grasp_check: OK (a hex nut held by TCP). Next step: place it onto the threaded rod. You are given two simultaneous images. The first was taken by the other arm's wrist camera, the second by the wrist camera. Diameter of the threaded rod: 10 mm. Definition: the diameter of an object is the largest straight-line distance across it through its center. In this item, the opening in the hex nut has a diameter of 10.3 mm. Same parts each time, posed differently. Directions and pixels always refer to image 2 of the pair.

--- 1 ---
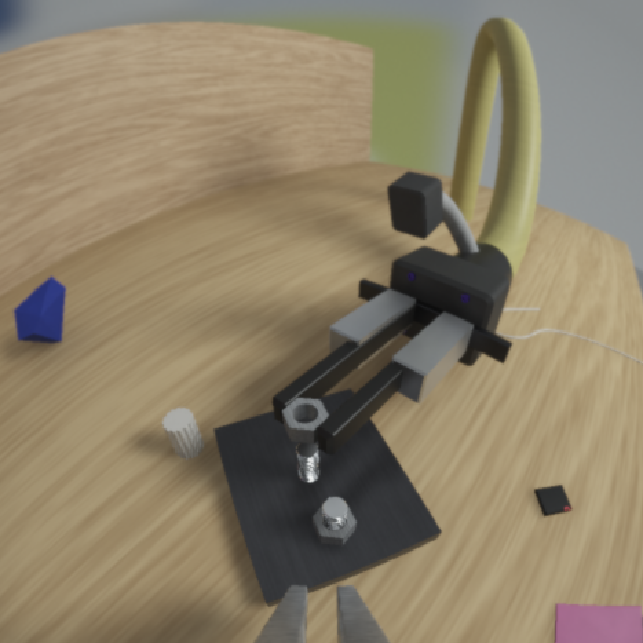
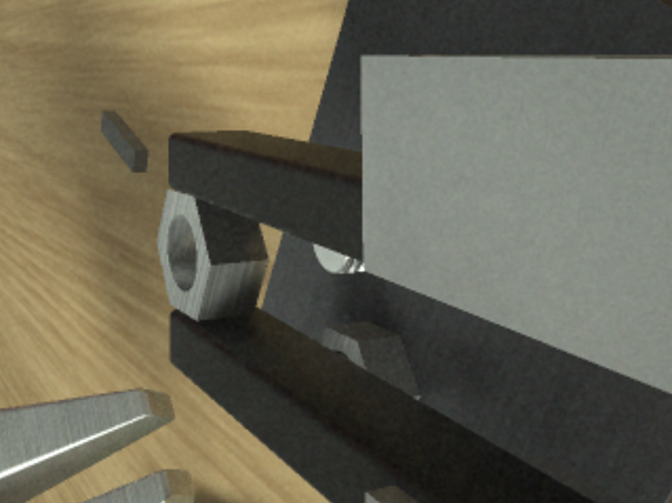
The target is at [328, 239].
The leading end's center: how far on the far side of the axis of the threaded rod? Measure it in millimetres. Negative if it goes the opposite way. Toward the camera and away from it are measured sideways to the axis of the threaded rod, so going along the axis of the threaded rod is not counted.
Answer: 0.0
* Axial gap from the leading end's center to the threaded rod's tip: 14.5 mm

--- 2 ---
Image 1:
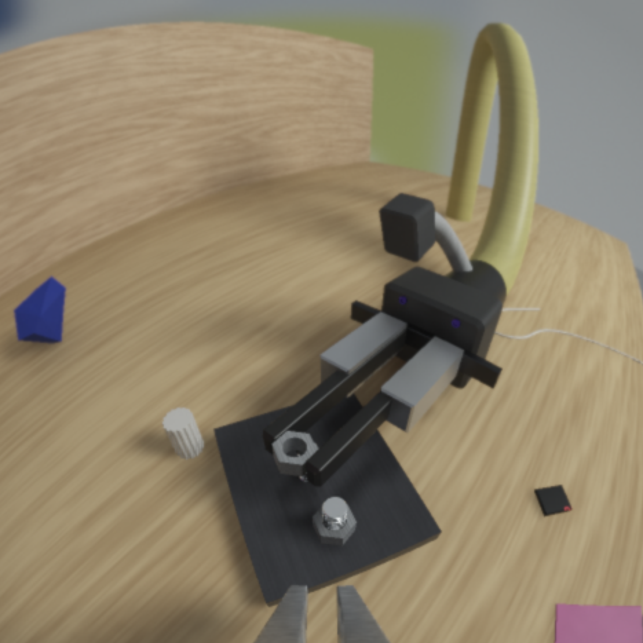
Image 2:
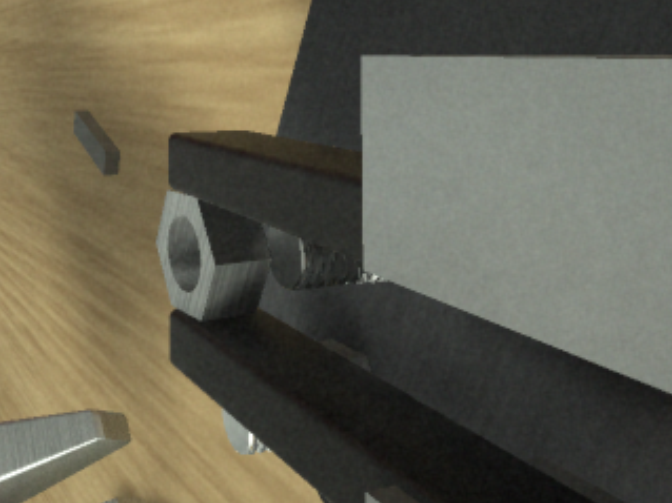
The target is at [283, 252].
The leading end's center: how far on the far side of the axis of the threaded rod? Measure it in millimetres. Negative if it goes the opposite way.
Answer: +8.6
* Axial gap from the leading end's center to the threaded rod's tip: 2.1 mm

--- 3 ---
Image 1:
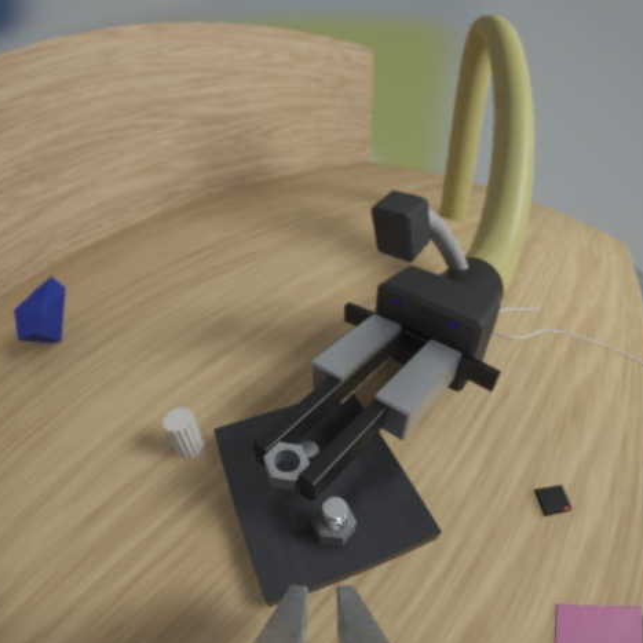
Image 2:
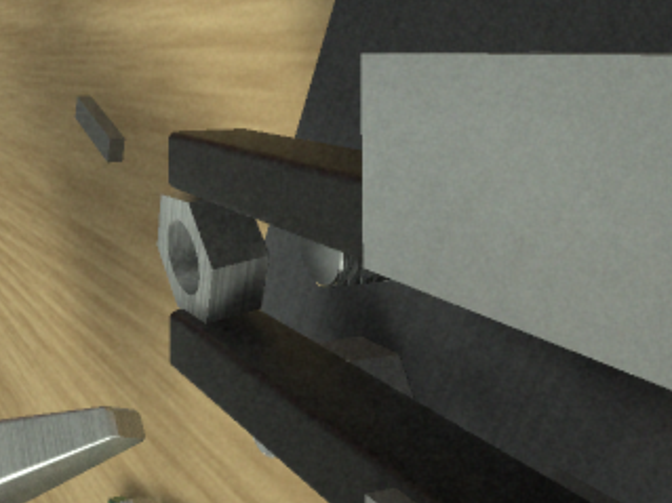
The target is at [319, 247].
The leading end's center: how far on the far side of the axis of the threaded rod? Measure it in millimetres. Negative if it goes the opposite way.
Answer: +15.7
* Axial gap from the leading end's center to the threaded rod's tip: 3.1 mm

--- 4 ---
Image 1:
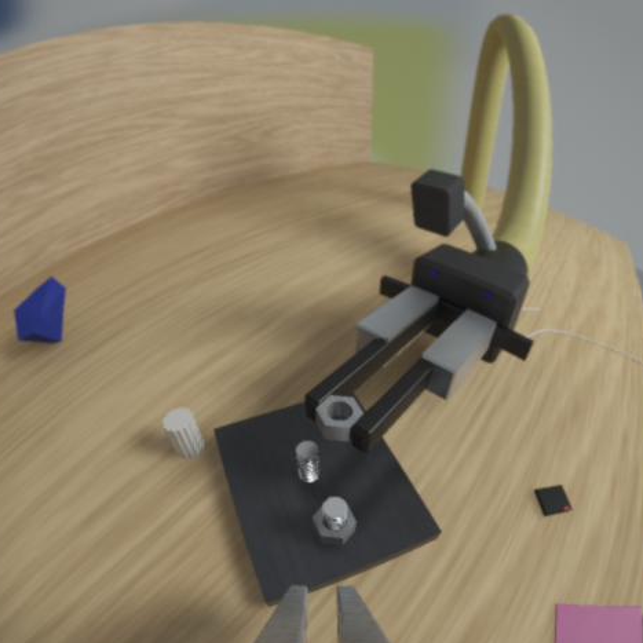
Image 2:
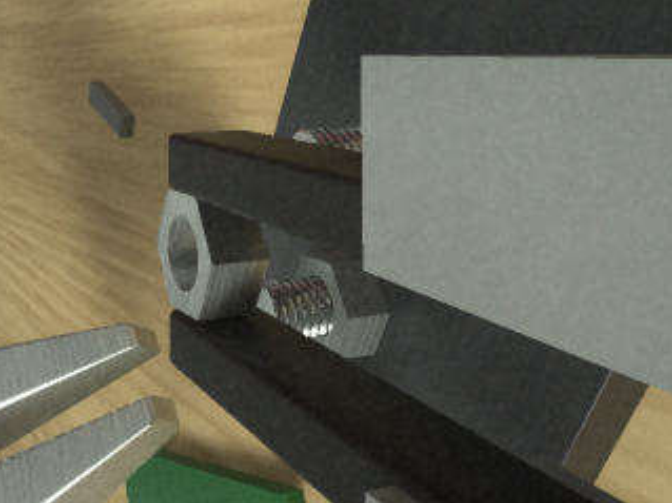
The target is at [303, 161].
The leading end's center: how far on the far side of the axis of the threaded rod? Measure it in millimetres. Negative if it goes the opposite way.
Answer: -6.5
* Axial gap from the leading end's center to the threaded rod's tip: 15.8 mm
